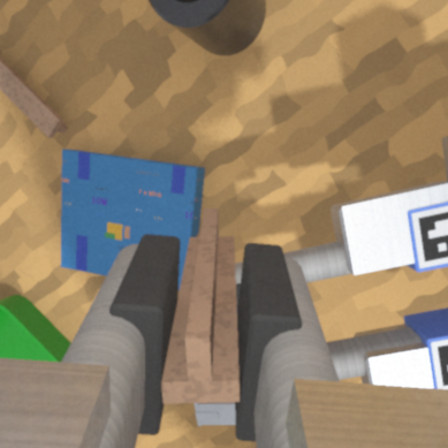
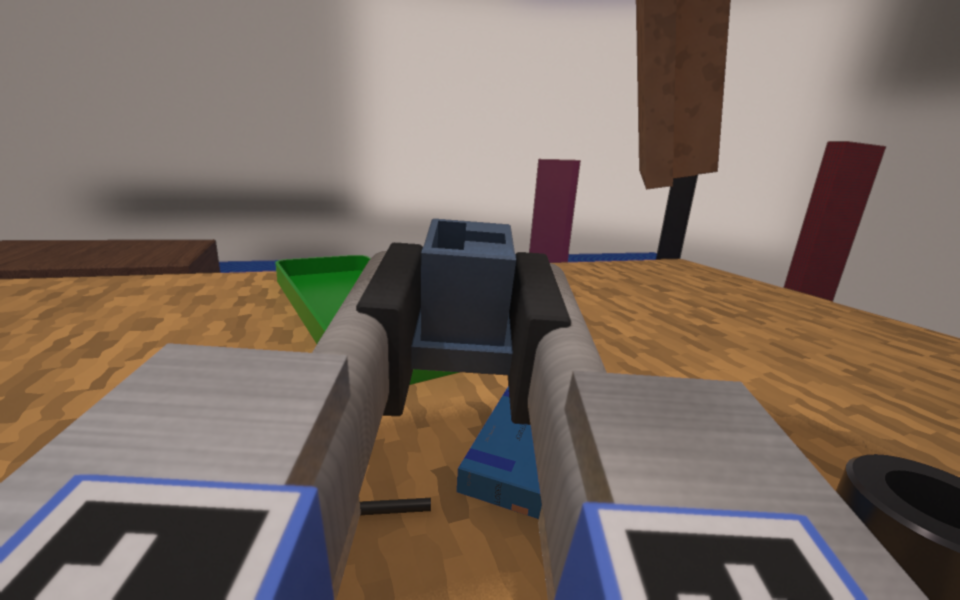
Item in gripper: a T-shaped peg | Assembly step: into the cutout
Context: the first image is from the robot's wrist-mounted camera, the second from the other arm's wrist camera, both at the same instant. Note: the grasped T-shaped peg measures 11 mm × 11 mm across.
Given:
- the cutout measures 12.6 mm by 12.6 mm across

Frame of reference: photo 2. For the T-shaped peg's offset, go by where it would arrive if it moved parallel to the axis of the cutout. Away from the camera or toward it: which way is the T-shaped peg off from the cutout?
away
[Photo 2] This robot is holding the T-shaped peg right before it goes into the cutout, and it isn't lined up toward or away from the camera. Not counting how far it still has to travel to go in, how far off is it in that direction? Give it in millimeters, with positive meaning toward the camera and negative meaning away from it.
-8.5 mm
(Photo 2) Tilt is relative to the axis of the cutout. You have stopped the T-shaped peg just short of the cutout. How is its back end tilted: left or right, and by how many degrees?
Left, 16°
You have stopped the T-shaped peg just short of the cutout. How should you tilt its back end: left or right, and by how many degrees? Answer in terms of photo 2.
Right, 16°
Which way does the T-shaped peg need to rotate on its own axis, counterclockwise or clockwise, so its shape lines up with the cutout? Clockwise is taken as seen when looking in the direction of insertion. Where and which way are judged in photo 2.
Counterclockwise
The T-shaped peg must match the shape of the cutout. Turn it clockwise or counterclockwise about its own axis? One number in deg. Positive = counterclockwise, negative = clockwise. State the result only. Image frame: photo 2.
12
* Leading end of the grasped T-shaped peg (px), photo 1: [211, 230]
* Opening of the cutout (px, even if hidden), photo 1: [245, 342]
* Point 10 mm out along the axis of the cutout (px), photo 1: [244, 352]
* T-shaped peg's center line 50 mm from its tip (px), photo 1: [202, 339]
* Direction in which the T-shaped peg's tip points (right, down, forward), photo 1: [-0.01, -0.47, 0.88]
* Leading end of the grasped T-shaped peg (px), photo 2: [677, 174]
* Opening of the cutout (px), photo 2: [470, 235]
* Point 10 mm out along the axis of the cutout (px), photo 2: [474, 179]
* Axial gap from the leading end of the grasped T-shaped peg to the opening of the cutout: 13.4 mm
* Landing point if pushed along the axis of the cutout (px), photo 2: [654, 248]
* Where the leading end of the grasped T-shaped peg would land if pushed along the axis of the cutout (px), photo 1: [216, 227]
